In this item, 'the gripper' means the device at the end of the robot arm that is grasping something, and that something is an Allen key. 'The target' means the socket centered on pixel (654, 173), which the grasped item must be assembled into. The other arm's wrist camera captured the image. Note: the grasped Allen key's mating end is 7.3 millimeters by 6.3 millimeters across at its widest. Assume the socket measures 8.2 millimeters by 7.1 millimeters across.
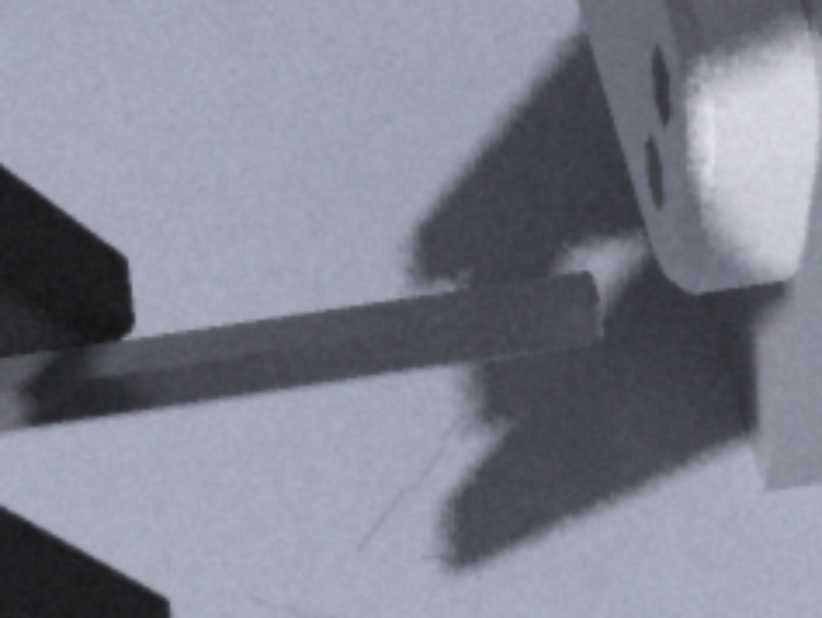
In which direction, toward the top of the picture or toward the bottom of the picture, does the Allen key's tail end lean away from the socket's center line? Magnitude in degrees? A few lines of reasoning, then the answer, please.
Leading end at (595, 307)
50 mm back along its center line: (40, 392)
If it were straight, that would be at (40, 387)
The difference has a component of 4.1 px toward the bottom of the picture
At about 11.43 px/mm, that's 4.1 / 11.43 = 0.4 mm
Its tail end leans asin(0.4 / 50) = 0° that way
=> 0°
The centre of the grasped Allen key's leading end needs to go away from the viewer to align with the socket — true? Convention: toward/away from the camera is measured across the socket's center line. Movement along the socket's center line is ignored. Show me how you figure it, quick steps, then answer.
Leading end at (595, 307), socket at (654, 173)
Gap along the axis ≈ 10.3 mm
Pushed straight in, it lands at (705, 292)
Its miss has a component of 35.3 px toward the viewer
Scale that way ≈ 2.15 px/mm
Offset = 35.3 / 2.15 = 16.4 mm
=> Yes
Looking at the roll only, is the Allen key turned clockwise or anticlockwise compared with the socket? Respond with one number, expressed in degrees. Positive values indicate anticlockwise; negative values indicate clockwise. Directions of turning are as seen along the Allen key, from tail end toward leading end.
-3
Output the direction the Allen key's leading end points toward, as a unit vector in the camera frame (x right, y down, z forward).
[0.98, -0.16, 0.13]
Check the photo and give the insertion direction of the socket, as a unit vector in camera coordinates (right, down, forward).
[0.98, -0.15, 0.12]
